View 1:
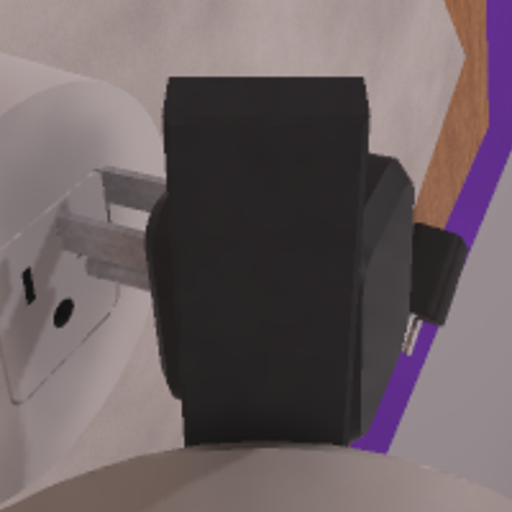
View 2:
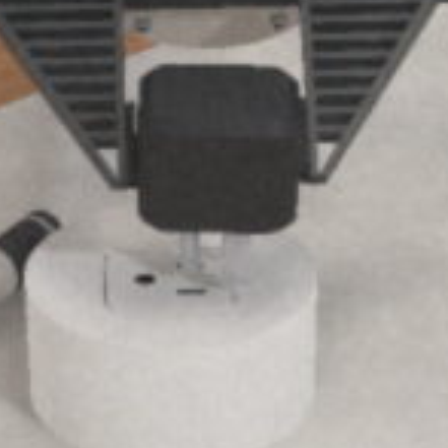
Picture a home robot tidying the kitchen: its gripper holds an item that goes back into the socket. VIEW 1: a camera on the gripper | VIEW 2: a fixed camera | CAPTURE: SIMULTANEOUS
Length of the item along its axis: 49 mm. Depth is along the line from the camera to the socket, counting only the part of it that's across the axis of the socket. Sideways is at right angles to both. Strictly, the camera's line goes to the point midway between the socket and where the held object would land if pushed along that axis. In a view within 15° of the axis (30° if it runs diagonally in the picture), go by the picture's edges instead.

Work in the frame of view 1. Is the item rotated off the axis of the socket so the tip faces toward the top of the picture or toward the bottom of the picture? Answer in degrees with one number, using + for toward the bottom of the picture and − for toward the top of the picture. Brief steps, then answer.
Tip at (86, 231)
30 mm back along its center line: (260, 275)
If it were straight, that would be at (251, 293)
The difference has a component of 19.8 px toward the top of the picture
At about 6.97 px/mm, that's 19.8 / 6.97 = 2.8 mm
Its tail end leans asin(2.8 / 30) = 5° that way, so its tip points toward the bottom of the picture
Answer: 5
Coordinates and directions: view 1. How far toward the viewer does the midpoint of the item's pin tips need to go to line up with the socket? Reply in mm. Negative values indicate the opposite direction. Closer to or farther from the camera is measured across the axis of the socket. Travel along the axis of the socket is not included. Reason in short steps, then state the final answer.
View 1: tip at (86, 231), socket at (59, 286)
View 2: tip at (213, 268), socket at (169, 278)
Let g be the gap along the axis, d the offset away from view 1's camera, and s the offset downward in view 1
s ≈ -9.5 mm
In view 1 it looks 0.5 mm out along the axis: 0.84 g + 0.54 d + 0.02 s = 0.5
In view 2 it looks 2.3 mm out along the axis: 0.86 g - 0.34 d + 0.38 s = 2.3
Solving: g = 4.6 mm, d = -5.8 mm
Answer: -5.8
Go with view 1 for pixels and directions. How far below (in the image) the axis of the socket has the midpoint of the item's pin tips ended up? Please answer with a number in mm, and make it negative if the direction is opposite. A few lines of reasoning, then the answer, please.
Tip at (86, 231), socket at (59, 286)
Gap along the axis ≈ 4.6 mm
Pushed straight in, it lands at (63, 223)
Its miss has a component of 60.3 px toward the top of the picture
Scale that way ≈ 6.35 px/mm
Offset = 60.3 / 6.35 = 9.5 mm
Answer: -9.5
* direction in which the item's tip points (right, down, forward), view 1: [-0.92, -0.17, 0.36]
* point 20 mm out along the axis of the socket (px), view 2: (168, 206)
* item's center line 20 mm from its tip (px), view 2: (216, 199)
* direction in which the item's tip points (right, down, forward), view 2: [-0.05, 0.75, 0.66]
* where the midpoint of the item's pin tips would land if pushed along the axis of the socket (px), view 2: (213, 285)
